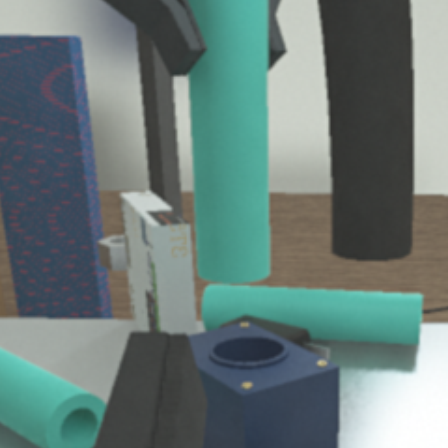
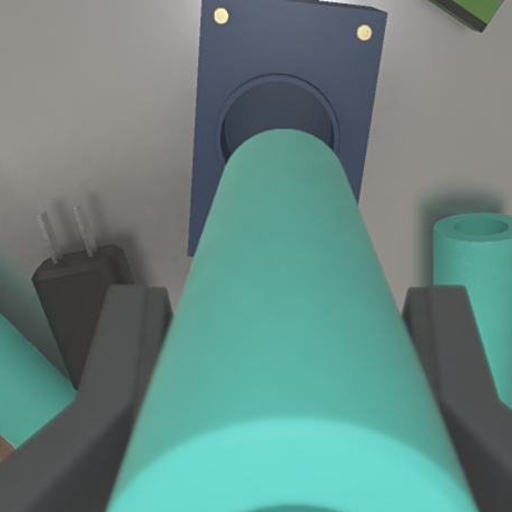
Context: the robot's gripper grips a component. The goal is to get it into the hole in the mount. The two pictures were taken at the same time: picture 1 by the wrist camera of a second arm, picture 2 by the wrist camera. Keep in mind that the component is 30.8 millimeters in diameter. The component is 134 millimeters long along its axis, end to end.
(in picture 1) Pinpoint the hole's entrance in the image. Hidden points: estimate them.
(248, 349)
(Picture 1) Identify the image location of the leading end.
(233, 272)
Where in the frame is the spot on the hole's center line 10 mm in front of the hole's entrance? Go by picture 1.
(247, 327)
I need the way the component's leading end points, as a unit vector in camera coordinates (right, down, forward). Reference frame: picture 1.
[-0.03, 0.91, 0.42]
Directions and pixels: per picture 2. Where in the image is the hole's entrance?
(277, 140)
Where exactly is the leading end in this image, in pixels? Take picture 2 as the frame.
(283, 194)
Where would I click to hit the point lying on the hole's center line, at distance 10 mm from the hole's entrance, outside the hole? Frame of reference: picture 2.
(276, 148)
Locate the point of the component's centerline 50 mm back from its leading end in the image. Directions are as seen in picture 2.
(285, 258)
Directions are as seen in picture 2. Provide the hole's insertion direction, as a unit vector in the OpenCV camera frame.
[0.00, -0.43, 0.90]
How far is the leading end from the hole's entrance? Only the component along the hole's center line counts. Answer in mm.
34 mm
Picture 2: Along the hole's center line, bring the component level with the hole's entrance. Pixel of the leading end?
(284, 161)
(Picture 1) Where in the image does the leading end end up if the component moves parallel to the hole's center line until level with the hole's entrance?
(237, 346)
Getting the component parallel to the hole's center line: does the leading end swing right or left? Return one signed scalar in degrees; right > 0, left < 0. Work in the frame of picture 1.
1
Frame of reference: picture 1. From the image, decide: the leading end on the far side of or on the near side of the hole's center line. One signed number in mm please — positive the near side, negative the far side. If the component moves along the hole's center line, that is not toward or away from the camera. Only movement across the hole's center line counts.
-4
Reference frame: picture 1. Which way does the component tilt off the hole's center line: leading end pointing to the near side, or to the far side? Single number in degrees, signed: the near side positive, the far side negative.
-2
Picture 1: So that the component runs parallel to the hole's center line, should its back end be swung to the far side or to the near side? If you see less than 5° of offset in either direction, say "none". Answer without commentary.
none
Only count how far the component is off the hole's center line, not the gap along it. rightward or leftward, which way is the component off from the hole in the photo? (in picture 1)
leftward
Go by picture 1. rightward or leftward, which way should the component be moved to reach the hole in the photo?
rightward
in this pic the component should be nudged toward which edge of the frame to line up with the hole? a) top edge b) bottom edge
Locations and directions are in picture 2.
a
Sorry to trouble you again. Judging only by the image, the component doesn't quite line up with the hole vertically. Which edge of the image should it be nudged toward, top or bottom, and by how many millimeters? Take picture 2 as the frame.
Top, 6 mm
